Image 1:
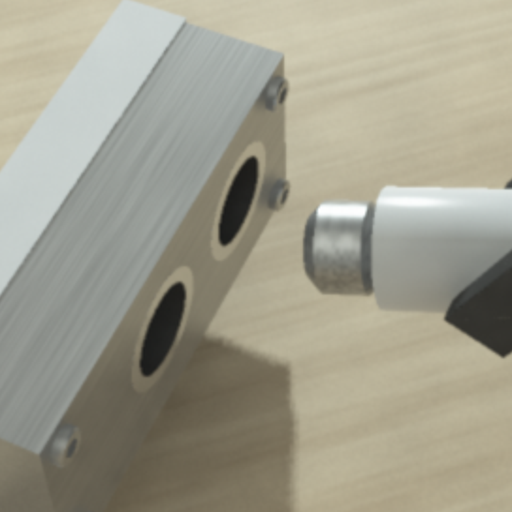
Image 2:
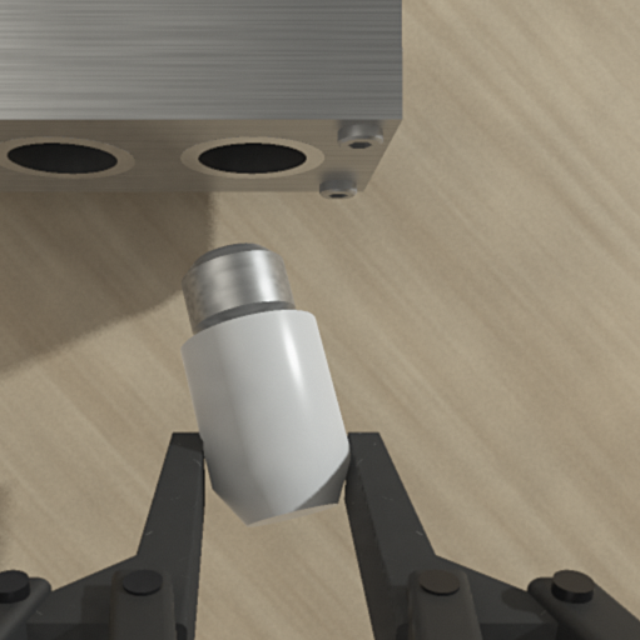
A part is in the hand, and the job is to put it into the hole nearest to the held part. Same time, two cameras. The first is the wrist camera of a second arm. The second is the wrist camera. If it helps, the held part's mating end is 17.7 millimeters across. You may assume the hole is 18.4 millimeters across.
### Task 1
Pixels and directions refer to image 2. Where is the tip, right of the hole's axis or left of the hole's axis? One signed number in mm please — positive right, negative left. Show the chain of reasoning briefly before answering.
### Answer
Tip at [228, 258], hole at [252, 159]
Gap along the axis ≈ 16.9 mm
Pushed straight in, it lands at [228, 159]
Its miss has a component of 23.6 px left
Scale that way ≈ 5.91 px/mm
Offset = 23.6 / 5.91 = 4.0 mm
So: -4.0

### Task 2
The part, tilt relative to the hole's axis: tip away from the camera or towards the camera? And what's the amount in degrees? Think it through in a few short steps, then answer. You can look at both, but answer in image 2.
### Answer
If it were straight, the part would be seen about 80° from end-on
It's seen about 69° from end-on
Its rear end leans 80 - 69 = 11° towards the camera, so its tip points away from the camera
So: 11 degrees away
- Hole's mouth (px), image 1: [238, 201]
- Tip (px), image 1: [311, 246]
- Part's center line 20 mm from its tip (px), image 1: [417, 249]
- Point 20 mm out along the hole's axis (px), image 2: [252, 276]
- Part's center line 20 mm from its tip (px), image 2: [256, 370]
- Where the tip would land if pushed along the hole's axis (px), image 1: [229, 217]

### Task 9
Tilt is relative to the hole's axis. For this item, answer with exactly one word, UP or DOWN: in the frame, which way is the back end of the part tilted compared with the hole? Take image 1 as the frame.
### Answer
UP
